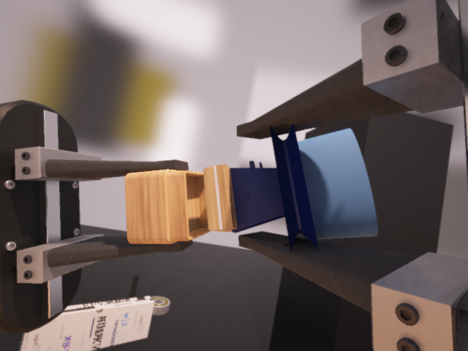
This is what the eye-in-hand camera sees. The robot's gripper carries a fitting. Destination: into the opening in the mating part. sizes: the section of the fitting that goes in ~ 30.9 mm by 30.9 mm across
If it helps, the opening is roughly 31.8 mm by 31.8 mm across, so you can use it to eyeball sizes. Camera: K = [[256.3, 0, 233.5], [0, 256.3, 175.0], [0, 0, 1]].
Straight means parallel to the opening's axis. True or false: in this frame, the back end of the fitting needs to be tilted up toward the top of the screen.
False
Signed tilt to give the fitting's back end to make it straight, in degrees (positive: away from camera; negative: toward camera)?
-6°
